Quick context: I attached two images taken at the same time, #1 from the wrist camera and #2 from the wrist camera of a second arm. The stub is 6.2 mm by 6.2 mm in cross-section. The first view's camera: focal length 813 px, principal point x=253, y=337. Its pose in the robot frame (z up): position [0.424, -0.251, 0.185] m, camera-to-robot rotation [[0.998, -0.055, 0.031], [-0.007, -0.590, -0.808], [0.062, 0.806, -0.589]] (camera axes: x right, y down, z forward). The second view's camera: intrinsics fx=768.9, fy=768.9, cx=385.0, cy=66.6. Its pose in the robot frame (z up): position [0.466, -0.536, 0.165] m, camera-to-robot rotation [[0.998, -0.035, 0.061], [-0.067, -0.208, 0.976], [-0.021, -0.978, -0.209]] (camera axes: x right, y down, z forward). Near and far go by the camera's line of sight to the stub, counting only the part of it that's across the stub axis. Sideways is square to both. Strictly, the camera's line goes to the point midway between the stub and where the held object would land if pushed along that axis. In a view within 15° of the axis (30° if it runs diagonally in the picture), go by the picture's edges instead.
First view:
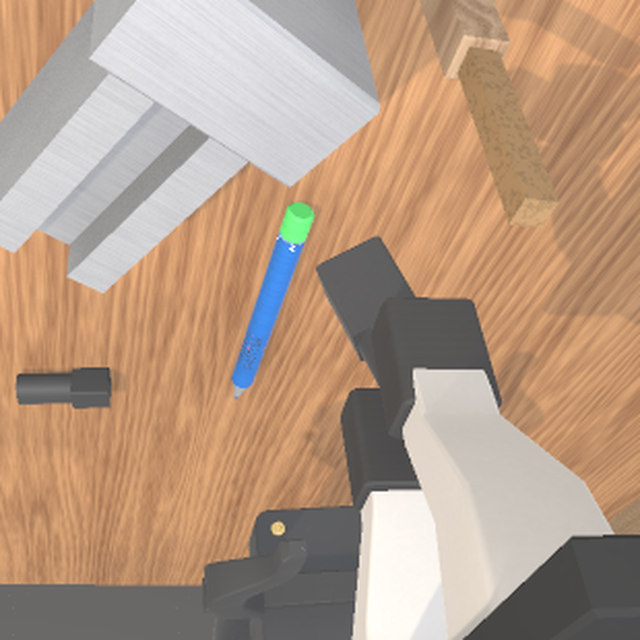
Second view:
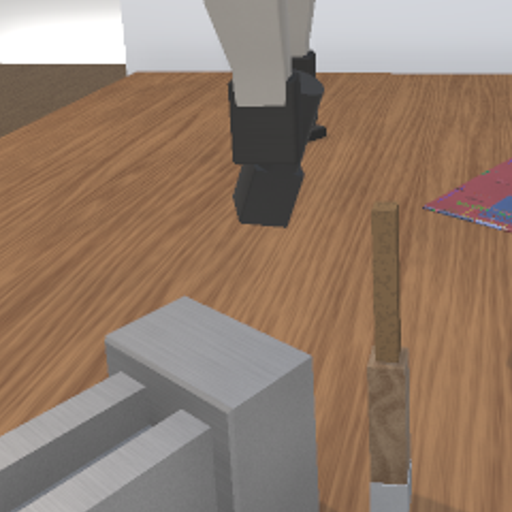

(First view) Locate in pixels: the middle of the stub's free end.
x=533, y=213

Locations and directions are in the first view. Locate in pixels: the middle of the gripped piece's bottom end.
x=351, y=265

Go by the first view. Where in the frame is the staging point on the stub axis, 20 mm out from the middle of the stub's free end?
x=567, y=305

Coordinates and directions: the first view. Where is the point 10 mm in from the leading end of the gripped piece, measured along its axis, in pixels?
x=377, y=311

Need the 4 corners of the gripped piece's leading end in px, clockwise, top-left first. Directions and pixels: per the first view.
x=314, y=265, x=379, y=233, x=385, y=265, x=325, y=296

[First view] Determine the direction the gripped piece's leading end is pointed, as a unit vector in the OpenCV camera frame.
[-0.38, -0.81, 0.44]

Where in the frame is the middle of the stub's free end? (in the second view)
x=384, y=206

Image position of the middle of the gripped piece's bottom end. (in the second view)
x=259, y=212

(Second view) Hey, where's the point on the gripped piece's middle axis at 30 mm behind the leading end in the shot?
x=293, y=102

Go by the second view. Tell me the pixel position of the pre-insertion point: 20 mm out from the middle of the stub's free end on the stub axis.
x=383, y=131

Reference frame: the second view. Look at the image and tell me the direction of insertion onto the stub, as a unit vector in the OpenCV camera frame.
[0.02, 0.98, 0.21]

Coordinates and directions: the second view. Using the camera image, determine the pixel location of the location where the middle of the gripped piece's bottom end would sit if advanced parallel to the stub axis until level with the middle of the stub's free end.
x=260, y=223

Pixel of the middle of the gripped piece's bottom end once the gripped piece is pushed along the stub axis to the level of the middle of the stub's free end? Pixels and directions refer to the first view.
x=348, y=252

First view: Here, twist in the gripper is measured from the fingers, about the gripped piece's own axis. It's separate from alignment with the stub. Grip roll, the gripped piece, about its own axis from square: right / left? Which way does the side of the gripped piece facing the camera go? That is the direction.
Left

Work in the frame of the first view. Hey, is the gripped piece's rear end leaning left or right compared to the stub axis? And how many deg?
Right, 15°

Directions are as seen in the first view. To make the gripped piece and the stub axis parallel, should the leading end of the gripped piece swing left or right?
Right

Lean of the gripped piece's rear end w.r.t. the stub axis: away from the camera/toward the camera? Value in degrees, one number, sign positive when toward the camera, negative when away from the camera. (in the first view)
-14

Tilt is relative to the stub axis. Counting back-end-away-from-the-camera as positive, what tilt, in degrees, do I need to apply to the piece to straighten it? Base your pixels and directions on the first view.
-14 degrees

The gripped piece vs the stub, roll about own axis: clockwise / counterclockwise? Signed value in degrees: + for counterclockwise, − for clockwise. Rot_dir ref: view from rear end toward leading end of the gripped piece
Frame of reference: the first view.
28

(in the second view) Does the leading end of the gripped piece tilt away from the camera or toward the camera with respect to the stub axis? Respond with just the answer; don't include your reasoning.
Away

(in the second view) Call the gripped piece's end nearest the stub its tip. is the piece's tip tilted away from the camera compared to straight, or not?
yes
